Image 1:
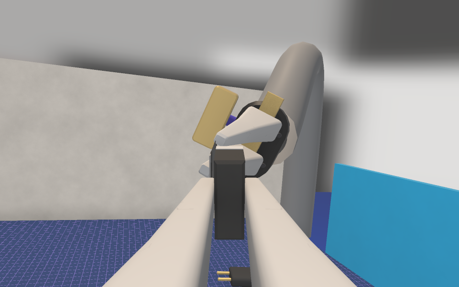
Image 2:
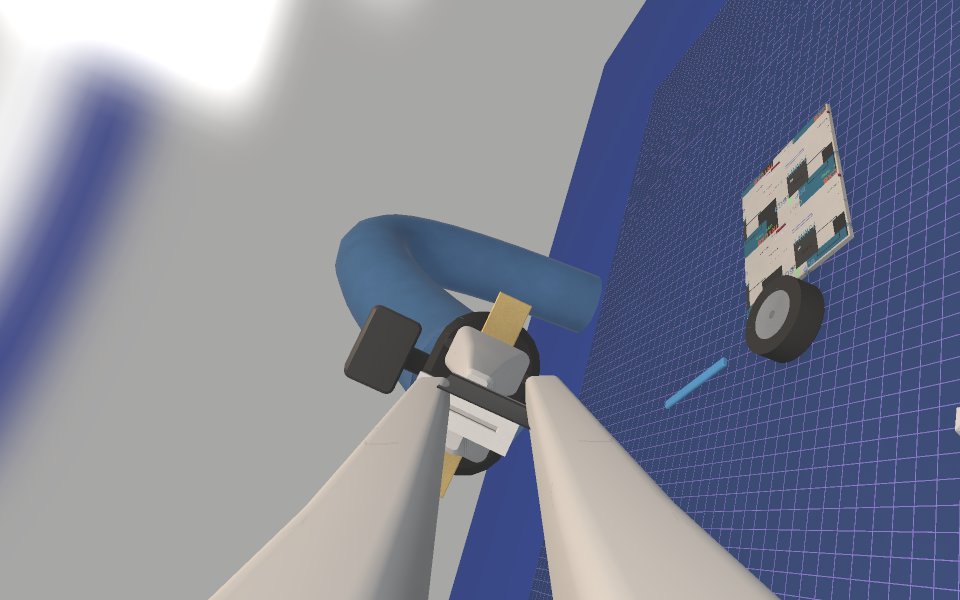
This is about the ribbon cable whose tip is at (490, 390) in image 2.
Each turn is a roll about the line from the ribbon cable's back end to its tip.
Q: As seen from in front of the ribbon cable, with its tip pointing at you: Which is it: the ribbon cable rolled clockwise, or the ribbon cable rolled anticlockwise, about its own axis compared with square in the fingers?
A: Anticlockwise
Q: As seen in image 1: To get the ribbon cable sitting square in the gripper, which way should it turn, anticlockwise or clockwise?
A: Clockwise
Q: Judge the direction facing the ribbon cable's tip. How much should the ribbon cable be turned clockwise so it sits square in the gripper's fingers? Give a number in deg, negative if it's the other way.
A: 24.8
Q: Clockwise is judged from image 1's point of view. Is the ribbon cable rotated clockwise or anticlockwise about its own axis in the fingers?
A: Anticlockwise
